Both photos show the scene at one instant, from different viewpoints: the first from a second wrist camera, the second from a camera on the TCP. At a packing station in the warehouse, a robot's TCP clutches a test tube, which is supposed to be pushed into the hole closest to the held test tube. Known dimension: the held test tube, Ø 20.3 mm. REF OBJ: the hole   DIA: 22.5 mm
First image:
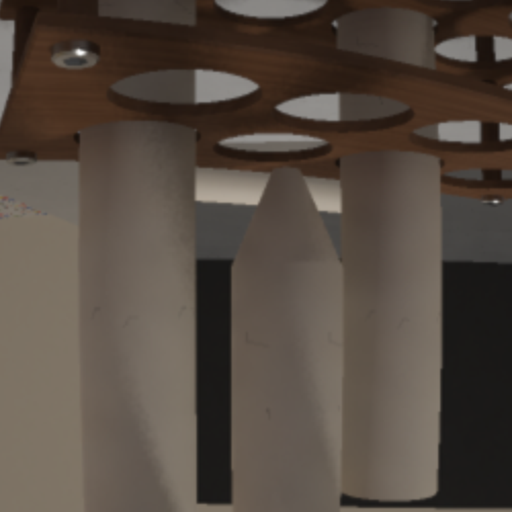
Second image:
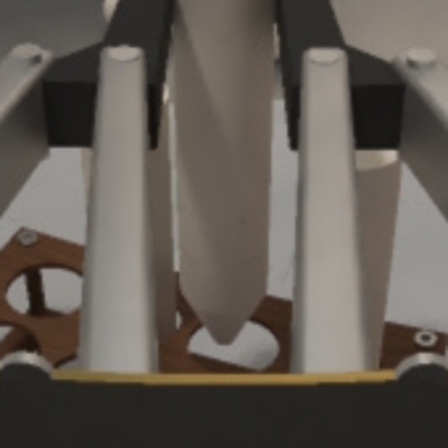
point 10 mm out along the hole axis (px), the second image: (233,315)
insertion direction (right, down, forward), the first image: [0.00, -0.99, -0.15]
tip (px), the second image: (224,338)
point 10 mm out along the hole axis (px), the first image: (273,200)
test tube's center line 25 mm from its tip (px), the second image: (223,261)
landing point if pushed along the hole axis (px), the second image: (224,352)

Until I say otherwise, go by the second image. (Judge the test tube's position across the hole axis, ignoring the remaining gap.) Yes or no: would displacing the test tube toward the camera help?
No

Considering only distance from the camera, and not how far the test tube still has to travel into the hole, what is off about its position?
It is too close to the camera
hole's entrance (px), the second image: (233,344)

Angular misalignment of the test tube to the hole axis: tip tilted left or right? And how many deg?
0°
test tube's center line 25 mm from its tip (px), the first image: (287,304)
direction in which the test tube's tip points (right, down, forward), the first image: [0.00, -0.99, -0.15]

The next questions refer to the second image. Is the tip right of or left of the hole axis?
left
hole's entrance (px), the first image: (273,148)
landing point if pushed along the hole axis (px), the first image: (286,145)
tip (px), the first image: (286,170)

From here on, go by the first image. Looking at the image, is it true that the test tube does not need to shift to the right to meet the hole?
Yes

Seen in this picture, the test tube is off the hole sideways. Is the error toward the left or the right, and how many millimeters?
Toward the right, 2.4 mm
